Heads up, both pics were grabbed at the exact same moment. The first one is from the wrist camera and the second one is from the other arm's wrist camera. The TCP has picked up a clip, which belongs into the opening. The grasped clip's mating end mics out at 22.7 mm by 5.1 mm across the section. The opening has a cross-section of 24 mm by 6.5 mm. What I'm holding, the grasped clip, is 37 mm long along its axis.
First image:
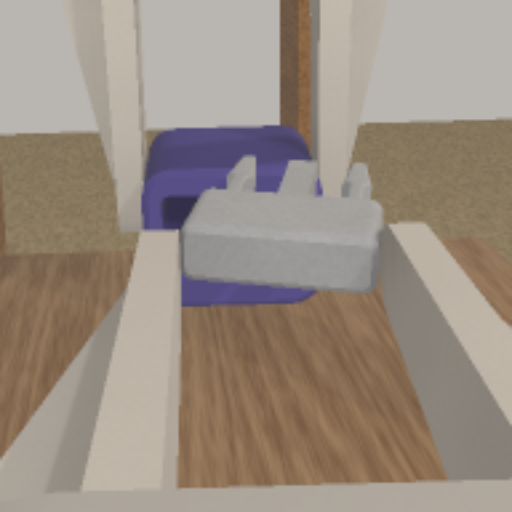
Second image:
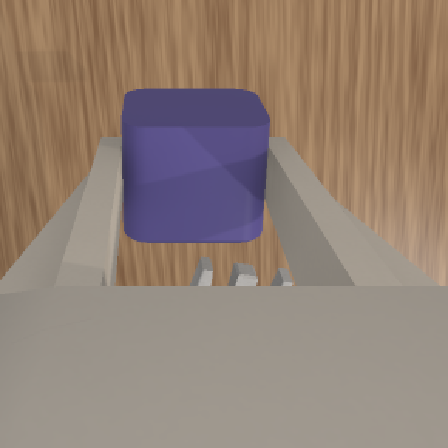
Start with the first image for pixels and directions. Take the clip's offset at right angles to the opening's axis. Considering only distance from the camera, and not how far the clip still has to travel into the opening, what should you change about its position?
Move it farther from the camera

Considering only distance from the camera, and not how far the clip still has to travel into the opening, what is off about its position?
It is too close to the camera

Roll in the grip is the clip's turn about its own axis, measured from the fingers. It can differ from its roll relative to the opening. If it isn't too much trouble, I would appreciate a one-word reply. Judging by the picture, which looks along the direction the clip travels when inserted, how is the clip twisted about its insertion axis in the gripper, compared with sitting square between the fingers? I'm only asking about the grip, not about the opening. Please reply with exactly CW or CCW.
CW

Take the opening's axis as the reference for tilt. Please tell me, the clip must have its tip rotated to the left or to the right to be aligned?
To the left.

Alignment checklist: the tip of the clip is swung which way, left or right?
right

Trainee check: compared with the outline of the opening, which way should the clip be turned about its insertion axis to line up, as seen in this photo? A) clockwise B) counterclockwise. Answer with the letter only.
B

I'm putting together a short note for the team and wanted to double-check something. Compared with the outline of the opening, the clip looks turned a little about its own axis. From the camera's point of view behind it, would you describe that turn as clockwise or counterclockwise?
Clockwise

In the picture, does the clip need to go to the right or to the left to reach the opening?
It needs to go to the left.

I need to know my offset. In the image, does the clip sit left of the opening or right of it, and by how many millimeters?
Right of it, 13.2 mm

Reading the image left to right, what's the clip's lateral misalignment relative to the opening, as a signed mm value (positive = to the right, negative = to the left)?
+13.2 mm
